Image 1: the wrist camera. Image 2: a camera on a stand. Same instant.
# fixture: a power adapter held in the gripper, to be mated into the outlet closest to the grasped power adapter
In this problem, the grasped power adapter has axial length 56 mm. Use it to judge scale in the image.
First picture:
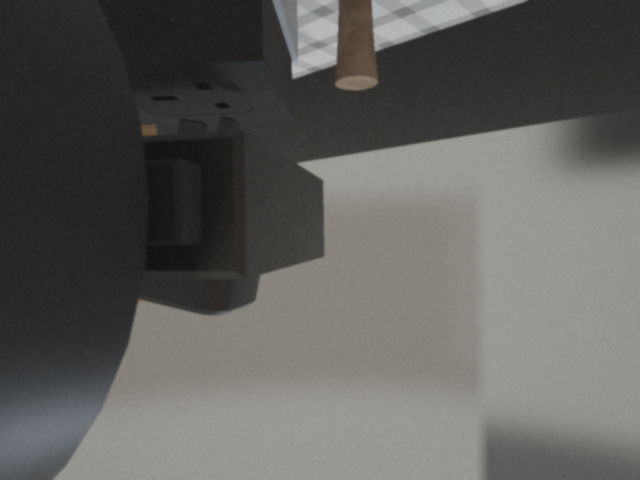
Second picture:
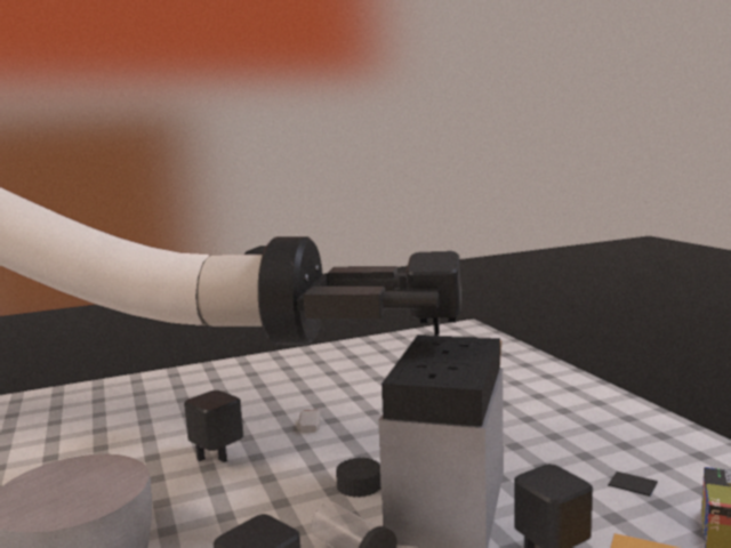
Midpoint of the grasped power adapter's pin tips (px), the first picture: [215, 124]
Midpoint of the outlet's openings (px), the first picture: [185, 97]
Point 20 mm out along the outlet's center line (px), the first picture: [186, 156]
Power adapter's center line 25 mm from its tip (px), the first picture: [200, 201]
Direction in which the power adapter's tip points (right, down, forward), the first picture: [0.19, -0.98, -0.02]
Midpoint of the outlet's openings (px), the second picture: [447, 348]
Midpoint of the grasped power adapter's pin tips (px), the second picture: [437, 328]
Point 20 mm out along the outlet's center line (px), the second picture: [446, 323]
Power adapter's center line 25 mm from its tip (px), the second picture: [435, 299]
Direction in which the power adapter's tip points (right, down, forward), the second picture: [0.10, 0.91, 0.41]
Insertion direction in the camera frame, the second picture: [0.04, 0.97, 0.22]
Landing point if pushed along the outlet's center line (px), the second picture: [438, 343]
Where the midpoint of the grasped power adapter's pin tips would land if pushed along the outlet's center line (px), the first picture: [214, 87]
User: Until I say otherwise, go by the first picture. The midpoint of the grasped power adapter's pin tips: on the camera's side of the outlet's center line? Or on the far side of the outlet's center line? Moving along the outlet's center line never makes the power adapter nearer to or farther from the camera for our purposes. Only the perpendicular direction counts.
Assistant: Camera's side
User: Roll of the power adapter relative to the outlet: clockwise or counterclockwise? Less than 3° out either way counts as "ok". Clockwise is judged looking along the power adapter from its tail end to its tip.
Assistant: Counterclockwise
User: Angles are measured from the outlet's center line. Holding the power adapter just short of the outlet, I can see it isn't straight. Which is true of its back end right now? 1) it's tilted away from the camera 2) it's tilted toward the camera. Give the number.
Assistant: 1
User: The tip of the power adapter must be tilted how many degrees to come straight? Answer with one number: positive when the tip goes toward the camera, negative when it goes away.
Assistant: -4°
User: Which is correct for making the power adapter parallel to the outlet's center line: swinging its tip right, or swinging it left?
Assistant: Left
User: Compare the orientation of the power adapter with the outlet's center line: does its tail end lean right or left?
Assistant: Left
